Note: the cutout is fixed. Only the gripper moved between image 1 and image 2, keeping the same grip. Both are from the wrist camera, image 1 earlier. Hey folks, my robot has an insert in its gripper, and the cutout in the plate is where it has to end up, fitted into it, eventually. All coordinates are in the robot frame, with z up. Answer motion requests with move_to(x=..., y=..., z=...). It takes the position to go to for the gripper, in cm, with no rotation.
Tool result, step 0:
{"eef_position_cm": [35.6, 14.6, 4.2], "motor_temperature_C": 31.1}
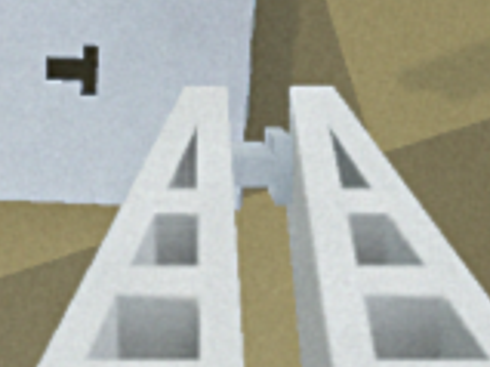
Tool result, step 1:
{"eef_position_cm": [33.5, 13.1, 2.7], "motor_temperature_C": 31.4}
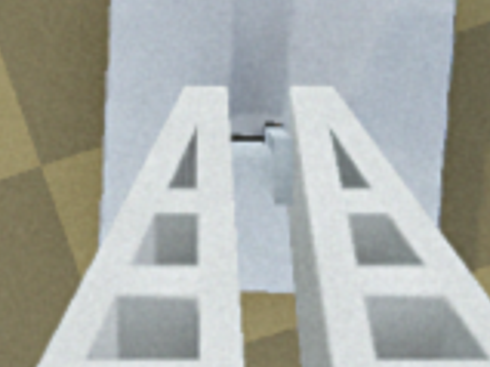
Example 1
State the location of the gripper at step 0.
[35.6, 14.6, 4.2]
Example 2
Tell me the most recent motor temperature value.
31.4 C
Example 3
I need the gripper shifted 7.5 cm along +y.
move_to(x=33.5, y=20.6, z=2.7)
